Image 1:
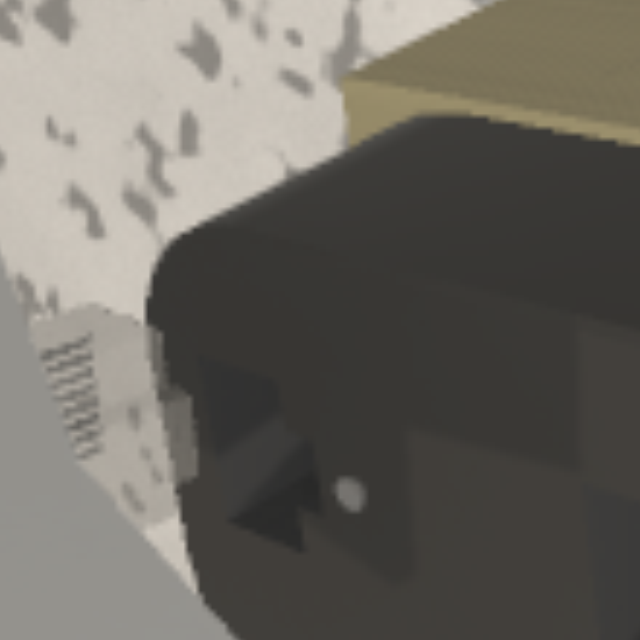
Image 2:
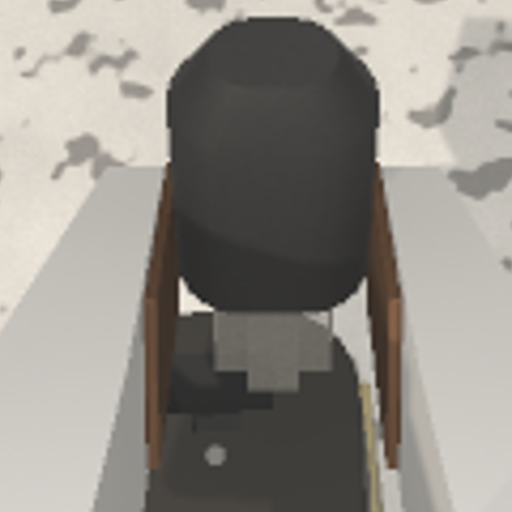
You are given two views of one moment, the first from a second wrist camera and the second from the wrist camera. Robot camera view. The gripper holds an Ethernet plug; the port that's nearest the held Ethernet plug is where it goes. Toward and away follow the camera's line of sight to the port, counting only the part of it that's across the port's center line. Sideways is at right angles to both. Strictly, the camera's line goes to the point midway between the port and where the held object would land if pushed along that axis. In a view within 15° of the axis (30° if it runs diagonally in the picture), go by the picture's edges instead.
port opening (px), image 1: (251, 454)
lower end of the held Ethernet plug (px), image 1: (137, 406)
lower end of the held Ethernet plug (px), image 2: (273, 342)
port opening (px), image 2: (216, 381)
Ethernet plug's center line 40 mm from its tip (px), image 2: (273, 95)
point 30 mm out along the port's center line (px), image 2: (178, 233)
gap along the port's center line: 8 mm
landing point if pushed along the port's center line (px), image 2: (279, 376)
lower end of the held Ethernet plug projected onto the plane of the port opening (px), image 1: (232, 354)

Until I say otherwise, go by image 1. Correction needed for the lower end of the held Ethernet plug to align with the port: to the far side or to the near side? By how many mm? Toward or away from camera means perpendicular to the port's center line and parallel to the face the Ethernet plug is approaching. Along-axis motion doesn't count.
far side, 4 mm

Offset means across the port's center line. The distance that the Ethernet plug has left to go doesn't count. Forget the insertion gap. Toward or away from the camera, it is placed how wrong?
Too much toward the camera

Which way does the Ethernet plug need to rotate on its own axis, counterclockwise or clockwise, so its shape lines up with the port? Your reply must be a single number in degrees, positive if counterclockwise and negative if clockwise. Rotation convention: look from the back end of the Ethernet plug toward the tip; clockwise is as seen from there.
1

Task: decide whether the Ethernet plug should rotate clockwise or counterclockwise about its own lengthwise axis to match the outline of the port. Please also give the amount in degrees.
counterclockwise, 1°

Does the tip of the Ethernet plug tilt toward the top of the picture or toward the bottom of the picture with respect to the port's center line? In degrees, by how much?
down, 6°

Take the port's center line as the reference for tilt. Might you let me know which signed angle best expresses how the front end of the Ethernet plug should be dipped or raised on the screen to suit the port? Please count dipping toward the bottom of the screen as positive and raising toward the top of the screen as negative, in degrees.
-6°

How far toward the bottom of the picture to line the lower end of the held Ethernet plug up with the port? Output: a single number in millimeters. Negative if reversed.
6

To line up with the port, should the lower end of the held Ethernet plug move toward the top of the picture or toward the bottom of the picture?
down
